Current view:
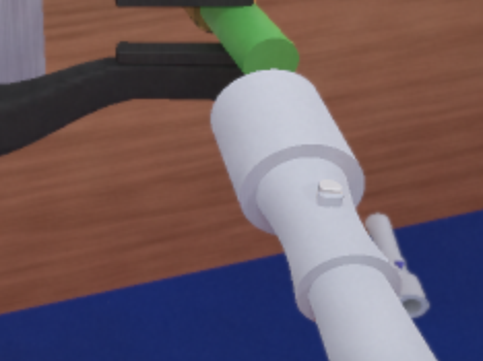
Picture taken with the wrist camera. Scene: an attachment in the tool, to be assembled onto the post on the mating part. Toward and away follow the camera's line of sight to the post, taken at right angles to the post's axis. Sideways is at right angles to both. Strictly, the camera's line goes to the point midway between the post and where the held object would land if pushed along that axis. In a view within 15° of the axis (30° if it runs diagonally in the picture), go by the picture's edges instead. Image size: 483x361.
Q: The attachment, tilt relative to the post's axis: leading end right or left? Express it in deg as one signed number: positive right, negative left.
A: 7
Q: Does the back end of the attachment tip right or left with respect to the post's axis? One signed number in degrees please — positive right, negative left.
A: -7
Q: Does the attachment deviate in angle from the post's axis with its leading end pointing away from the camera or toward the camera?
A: toward
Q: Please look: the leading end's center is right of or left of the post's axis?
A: left
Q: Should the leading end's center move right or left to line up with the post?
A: right
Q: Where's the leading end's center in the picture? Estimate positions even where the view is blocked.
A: (264, 112)
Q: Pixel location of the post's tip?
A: (271, 62)
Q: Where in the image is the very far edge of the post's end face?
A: (285, 81)
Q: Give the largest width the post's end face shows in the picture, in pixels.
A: 57 px
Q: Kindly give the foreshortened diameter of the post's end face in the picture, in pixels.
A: 46 px
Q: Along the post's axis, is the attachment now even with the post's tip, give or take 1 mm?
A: no
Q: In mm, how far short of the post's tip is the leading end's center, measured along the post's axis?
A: 10.9 mm
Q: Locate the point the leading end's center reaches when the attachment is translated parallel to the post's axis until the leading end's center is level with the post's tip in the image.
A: (237, 76)
